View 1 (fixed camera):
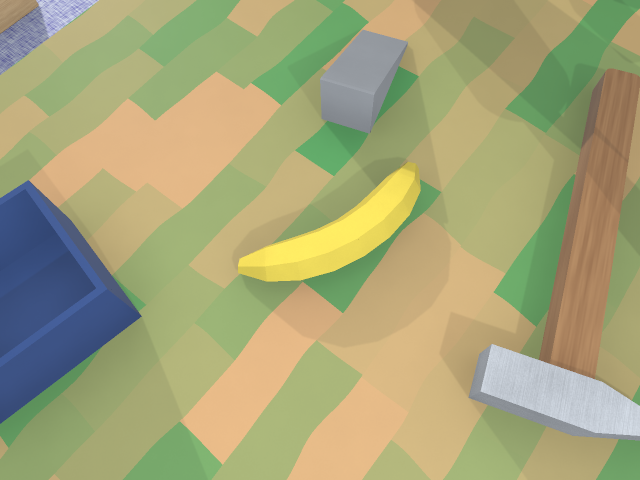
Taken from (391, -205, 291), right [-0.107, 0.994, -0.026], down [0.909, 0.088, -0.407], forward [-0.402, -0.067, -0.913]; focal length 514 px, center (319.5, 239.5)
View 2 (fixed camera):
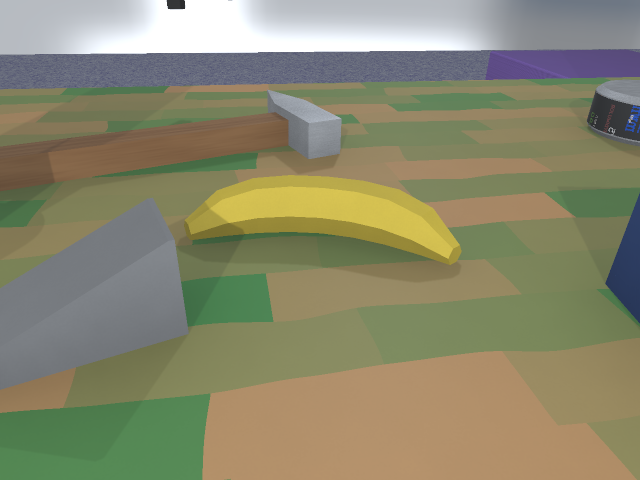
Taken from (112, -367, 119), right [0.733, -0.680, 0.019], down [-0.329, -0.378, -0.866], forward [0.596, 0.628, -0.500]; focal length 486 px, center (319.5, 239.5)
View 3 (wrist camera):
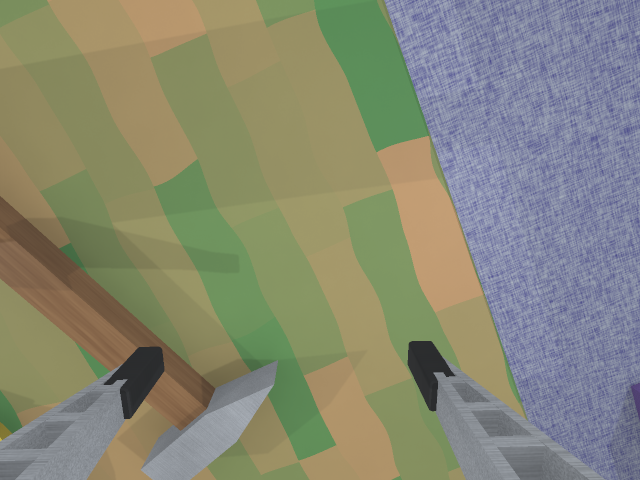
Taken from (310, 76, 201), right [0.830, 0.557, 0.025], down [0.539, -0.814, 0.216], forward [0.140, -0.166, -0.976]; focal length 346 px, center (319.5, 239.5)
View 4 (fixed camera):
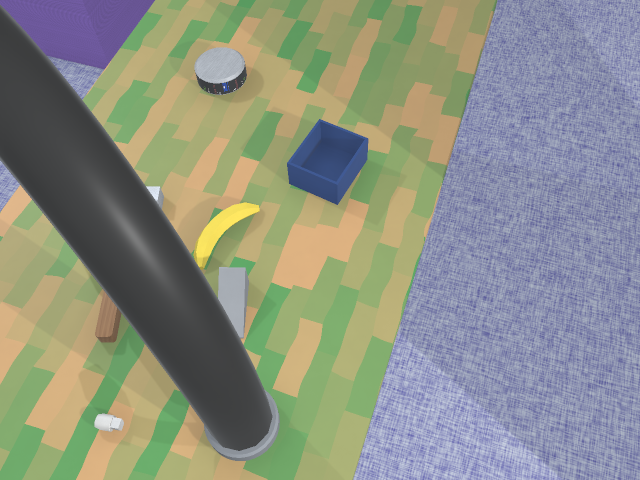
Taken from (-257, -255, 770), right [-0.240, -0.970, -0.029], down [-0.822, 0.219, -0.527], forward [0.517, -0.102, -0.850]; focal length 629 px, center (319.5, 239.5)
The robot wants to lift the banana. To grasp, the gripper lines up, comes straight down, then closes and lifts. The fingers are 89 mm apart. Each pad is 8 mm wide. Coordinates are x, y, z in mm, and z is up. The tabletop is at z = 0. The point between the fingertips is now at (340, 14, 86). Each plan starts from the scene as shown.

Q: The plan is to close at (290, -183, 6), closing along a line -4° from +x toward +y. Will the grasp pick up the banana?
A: No.

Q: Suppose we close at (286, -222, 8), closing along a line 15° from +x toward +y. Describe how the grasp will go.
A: It's held firmly, and lifts cleanly.

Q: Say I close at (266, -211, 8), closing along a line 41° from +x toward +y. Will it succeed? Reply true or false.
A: true

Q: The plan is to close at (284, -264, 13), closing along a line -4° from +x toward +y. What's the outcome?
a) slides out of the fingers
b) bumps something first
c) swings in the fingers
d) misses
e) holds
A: a

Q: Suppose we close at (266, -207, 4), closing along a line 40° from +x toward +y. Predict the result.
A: It's held firmly, and lifts cleanly.

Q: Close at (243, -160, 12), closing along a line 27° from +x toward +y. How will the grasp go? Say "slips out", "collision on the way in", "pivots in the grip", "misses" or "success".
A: slips out

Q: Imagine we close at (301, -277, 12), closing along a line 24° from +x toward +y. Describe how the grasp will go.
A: The fingers miss it, and close on air.

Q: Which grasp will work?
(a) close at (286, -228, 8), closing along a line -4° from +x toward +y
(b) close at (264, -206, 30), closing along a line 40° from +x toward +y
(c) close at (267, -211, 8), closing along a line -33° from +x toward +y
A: (a)

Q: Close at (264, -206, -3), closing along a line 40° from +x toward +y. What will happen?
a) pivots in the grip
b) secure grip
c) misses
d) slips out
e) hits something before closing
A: e
